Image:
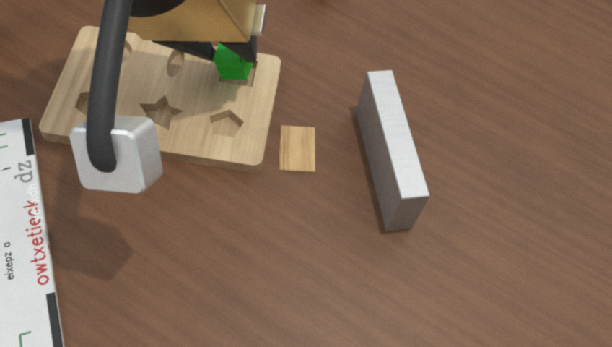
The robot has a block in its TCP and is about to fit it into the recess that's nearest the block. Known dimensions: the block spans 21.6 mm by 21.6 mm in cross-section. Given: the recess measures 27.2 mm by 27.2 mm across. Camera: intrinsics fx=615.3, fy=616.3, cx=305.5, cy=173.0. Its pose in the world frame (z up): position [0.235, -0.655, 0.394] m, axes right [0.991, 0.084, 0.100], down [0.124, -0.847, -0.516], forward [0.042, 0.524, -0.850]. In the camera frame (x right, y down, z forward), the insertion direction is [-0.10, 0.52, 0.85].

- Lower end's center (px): [238, 69]
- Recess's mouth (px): [238, 71]
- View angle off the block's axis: 47°
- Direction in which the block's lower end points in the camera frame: [0.19, 0.55, 0.81]
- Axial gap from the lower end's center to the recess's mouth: 4.2 mm
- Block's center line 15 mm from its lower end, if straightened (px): [238, 56]
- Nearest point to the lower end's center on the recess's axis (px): [238, 67]
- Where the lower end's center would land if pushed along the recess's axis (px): [238, 73]
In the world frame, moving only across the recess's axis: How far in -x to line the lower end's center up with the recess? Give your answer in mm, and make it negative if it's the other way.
0.0
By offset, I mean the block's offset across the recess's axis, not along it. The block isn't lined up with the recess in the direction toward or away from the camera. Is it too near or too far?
Too near
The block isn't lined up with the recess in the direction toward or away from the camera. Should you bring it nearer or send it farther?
Farther
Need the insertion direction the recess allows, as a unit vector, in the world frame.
[0.00, 0.00, -1.00]
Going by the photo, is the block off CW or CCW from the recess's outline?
It's off 5° CW.
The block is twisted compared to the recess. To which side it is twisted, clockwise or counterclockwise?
Clockwise
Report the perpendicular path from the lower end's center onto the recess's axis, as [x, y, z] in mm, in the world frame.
[0.0, 1.8, 0.0]
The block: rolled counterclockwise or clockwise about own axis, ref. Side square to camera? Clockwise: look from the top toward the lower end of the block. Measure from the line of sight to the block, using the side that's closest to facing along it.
Clockwise
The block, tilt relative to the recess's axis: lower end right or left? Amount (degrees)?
16° right
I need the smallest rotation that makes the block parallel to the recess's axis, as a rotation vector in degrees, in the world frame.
[1, 17, 0]
